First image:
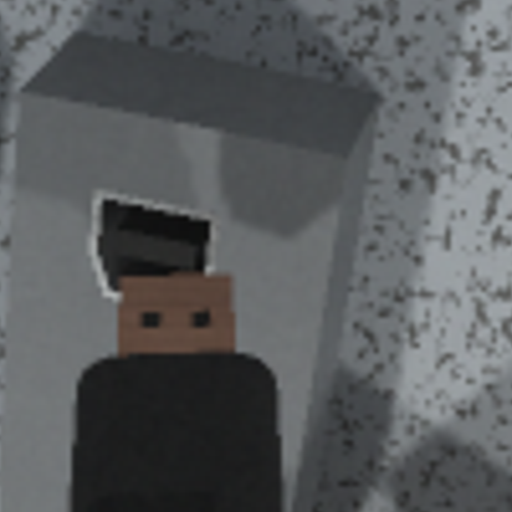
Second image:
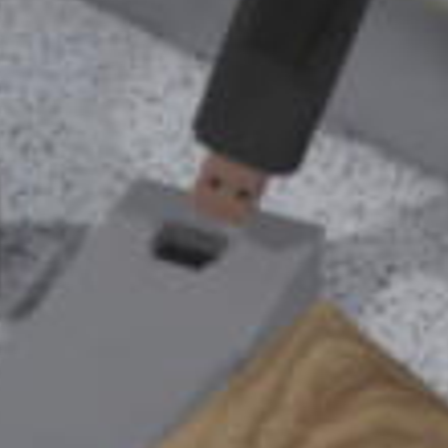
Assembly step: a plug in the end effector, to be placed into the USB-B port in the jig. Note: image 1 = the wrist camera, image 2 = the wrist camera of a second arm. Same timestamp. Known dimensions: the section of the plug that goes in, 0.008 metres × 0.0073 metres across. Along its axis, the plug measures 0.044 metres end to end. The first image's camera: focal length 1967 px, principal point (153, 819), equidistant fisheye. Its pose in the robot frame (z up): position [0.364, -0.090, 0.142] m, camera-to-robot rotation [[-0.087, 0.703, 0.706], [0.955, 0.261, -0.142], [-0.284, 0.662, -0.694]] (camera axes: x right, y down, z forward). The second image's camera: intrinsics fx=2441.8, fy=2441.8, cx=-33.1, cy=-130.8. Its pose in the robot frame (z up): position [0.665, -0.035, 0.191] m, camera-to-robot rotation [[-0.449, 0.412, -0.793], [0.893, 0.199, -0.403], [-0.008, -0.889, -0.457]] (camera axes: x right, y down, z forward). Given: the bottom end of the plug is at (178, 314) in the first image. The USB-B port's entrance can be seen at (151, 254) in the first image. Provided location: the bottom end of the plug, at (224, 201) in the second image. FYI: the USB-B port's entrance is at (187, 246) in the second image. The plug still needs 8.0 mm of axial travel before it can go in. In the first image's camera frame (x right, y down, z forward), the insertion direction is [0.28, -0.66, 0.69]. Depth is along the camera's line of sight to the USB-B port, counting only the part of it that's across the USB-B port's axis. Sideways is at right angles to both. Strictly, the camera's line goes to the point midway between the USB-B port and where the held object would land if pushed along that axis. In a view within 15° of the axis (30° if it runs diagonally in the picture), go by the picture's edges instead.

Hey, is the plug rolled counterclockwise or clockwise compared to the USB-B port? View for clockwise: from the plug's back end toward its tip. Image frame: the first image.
Counterclockwise
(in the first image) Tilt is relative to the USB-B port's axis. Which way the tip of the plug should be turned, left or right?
It should be turned to the right.
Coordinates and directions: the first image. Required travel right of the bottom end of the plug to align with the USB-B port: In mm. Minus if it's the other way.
-4.1
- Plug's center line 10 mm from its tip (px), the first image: (178, 399)
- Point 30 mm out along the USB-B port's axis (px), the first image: (18, 459)
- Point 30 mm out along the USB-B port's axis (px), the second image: (195, 35)
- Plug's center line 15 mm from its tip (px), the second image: (258, 114)
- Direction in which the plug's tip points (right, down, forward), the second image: [-0.20, 0.75, 0.63]
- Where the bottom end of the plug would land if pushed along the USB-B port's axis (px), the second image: (221, 255)
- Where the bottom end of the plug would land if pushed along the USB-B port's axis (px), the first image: (207, 265)
